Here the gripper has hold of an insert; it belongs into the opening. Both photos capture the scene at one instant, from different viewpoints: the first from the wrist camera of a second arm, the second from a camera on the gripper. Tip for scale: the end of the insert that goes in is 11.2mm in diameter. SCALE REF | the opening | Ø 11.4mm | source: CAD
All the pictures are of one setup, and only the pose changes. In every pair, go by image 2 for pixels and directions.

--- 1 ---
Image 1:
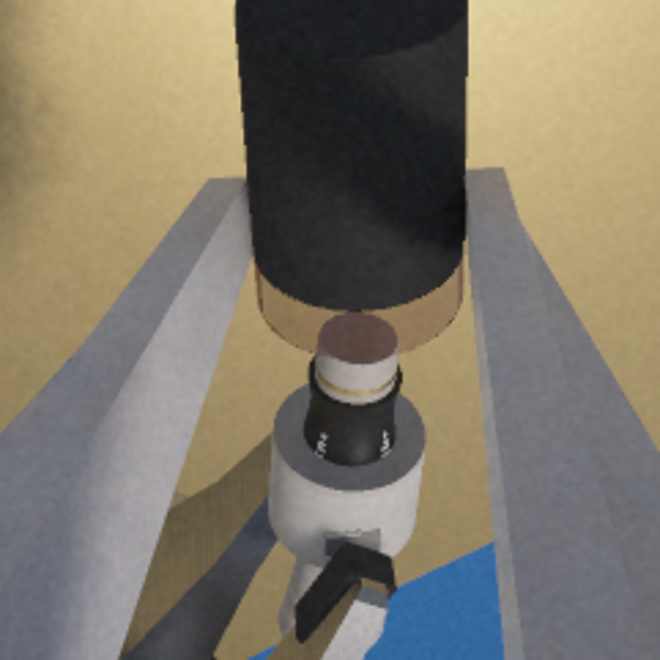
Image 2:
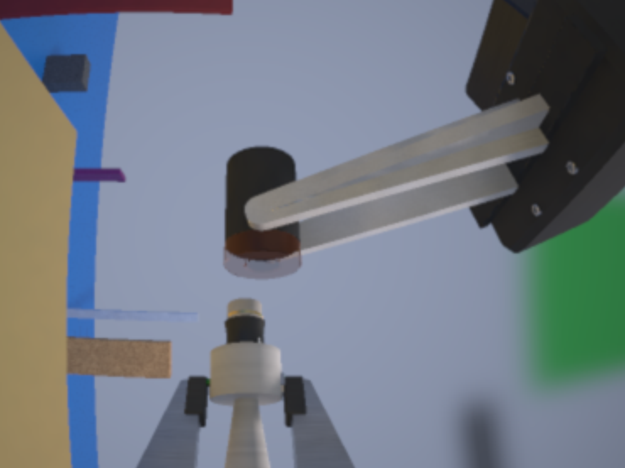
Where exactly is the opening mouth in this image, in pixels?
x=262, y=266

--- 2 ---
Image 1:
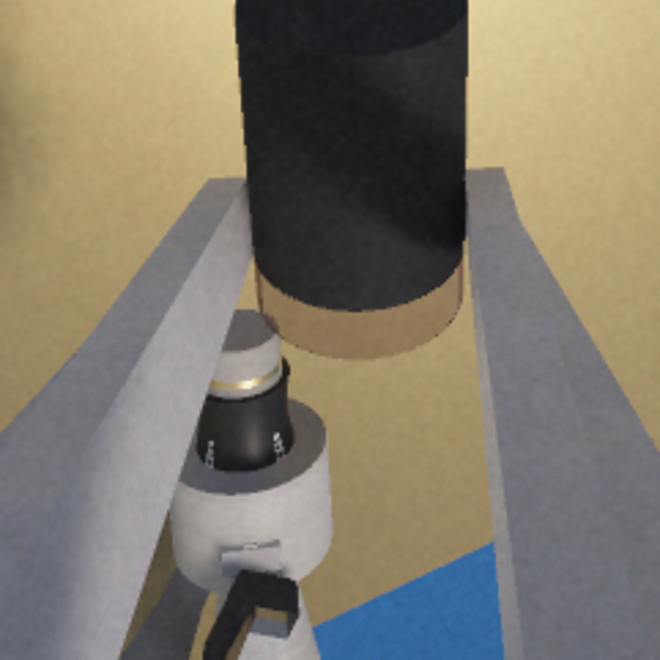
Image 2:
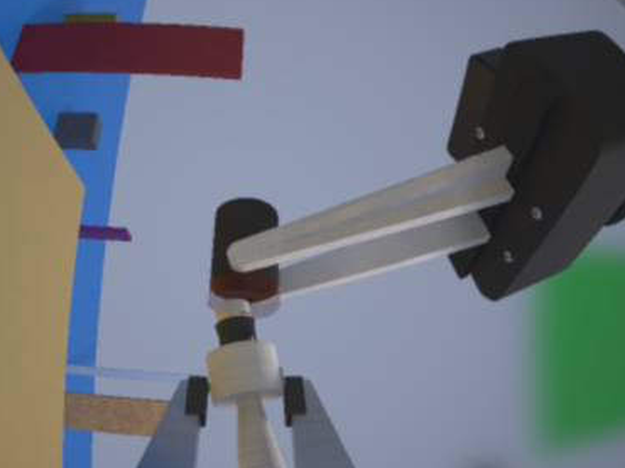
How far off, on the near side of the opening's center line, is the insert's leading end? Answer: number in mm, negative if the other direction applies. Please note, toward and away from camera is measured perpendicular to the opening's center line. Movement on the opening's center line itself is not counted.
16.0
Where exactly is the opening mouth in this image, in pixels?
x=243, y=306

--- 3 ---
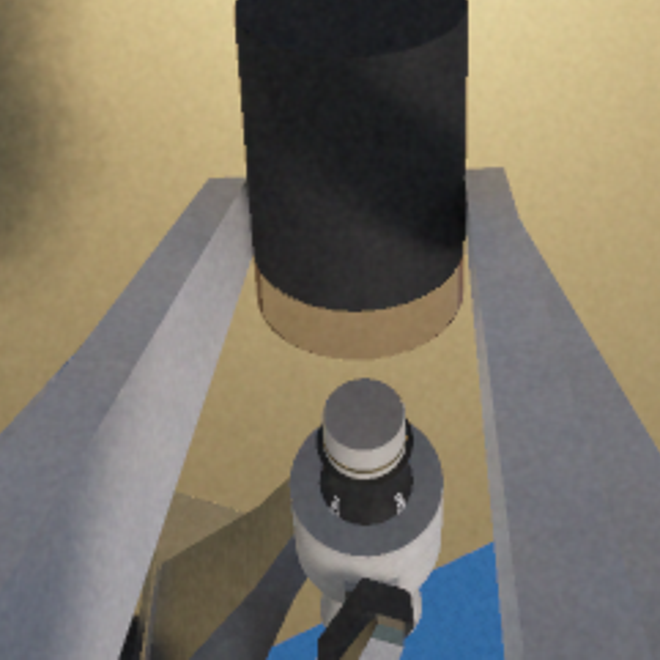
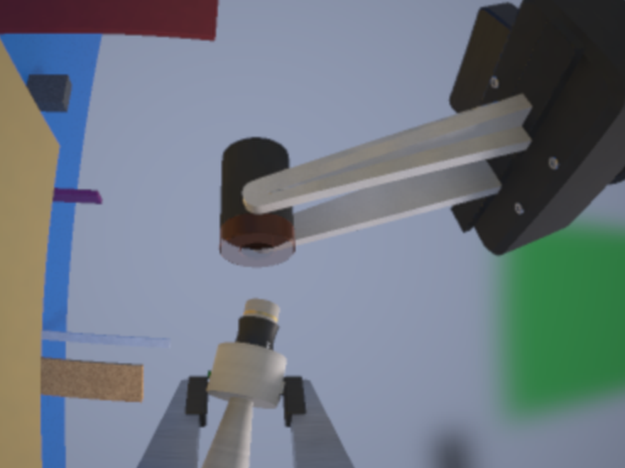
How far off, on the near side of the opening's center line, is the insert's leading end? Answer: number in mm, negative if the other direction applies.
0.0
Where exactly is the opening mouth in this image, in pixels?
x=257, y=251

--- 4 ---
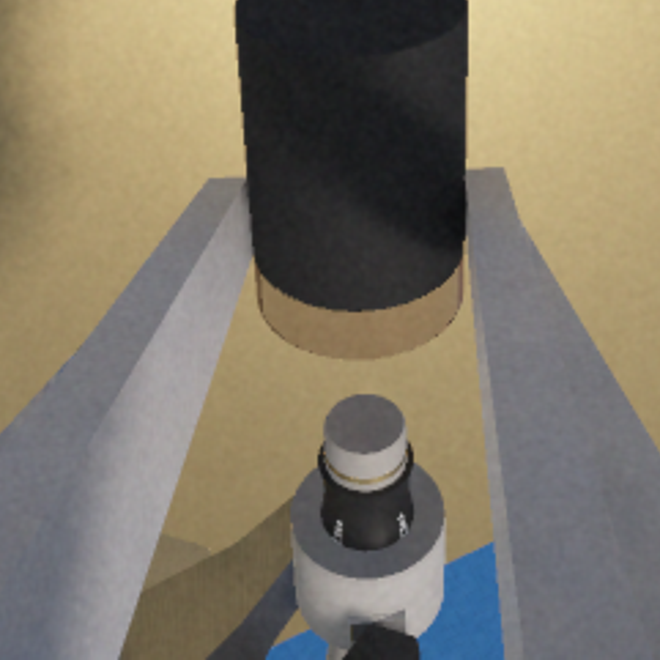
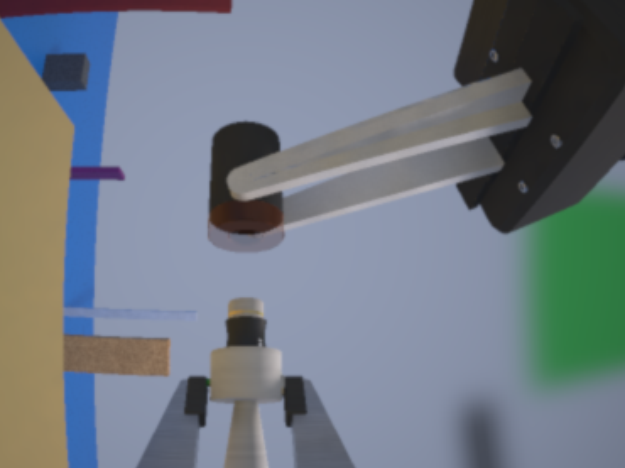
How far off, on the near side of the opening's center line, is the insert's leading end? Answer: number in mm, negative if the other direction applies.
0.0
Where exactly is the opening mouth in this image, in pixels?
x=245, y=237

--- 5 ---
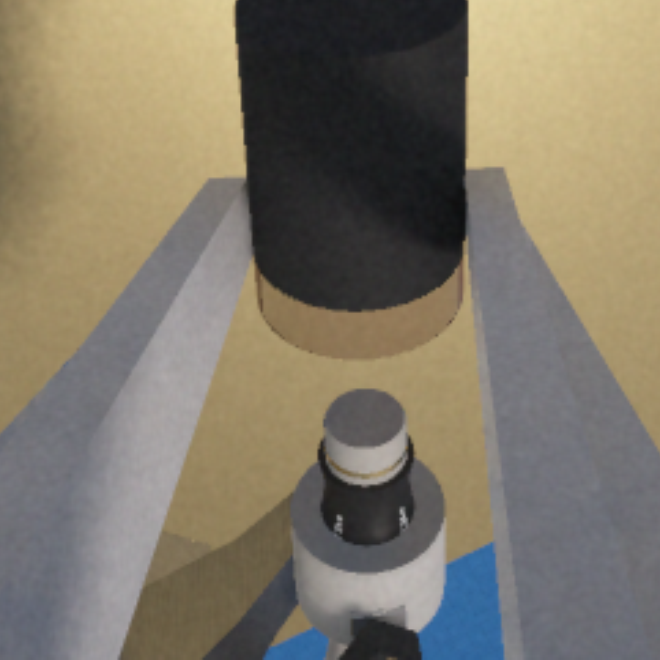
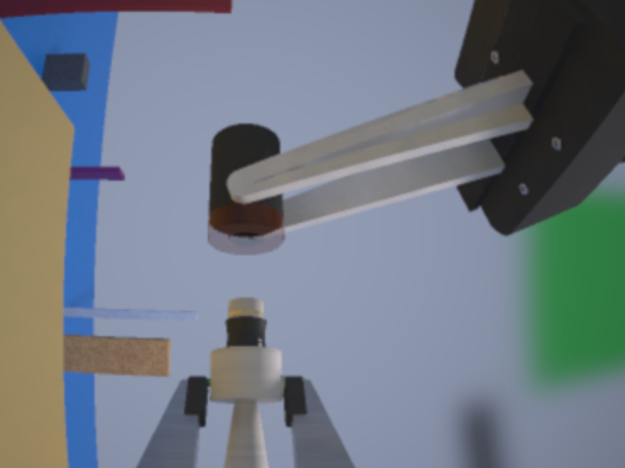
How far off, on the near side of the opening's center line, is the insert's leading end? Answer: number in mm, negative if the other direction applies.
-0.1
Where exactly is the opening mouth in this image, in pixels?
x=245, y=240
